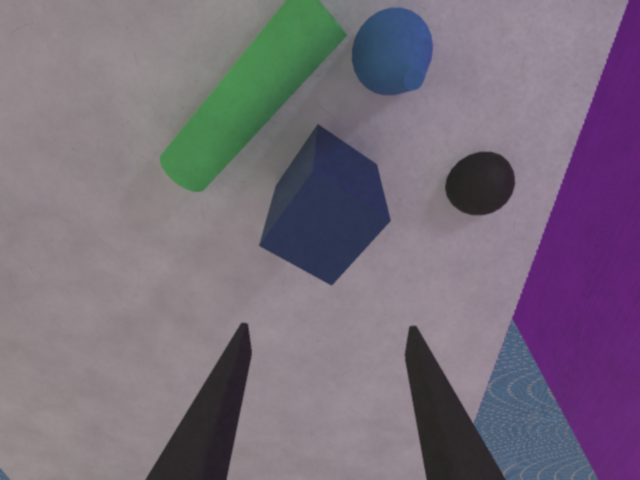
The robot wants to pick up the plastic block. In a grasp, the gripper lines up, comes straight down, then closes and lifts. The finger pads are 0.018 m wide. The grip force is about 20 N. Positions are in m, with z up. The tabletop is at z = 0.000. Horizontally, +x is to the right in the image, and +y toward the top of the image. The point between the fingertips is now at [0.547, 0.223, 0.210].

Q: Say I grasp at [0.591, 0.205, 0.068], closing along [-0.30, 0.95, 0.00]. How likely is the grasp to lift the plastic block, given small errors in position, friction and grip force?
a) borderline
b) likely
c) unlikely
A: c
